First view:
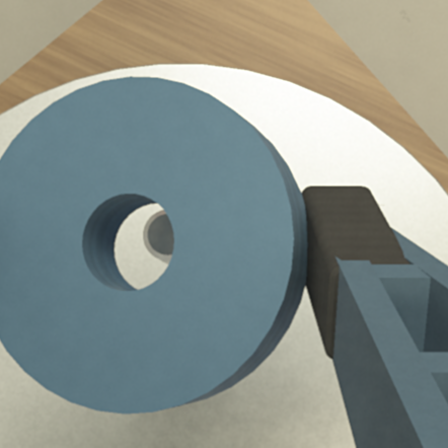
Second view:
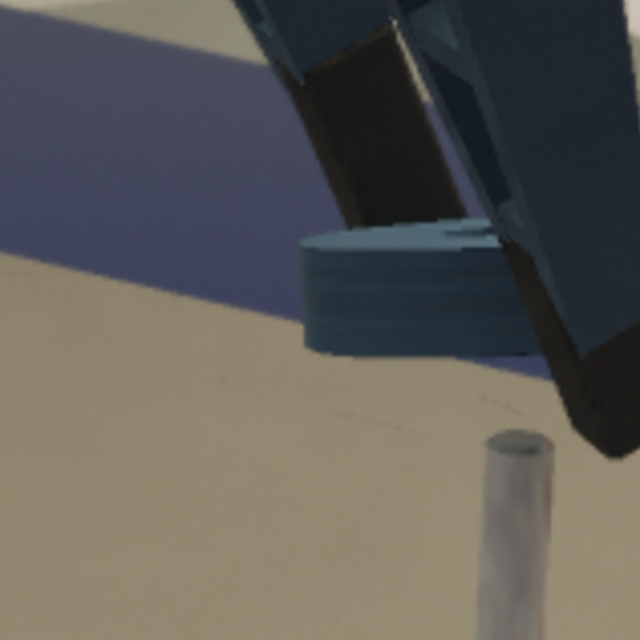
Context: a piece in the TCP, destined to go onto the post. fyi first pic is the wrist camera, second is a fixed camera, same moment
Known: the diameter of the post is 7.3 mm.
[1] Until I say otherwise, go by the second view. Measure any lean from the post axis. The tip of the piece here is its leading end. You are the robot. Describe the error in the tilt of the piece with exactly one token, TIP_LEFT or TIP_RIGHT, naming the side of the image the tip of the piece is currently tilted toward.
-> TIP_RIGHT
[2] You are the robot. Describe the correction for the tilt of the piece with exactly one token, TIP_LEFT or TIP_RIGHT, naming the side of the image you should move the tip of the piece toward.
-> TIP_LEFT
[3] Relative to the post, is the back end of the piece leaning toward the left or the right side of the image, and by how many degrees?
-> Toward the left side, 6 degrees
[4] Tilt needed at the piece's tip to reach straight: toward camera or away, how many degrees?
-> Away, 9°
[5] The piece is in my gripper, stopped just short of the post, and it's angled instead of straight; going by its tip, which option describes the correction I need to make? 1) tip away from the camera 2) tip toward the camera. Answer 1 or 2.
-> 1
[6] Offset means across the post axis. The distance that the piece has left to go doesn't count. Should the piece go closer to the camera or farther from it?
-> Farther
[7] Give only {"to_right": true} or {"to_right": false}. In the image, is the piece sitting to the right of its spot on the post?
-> {"to_right": false}
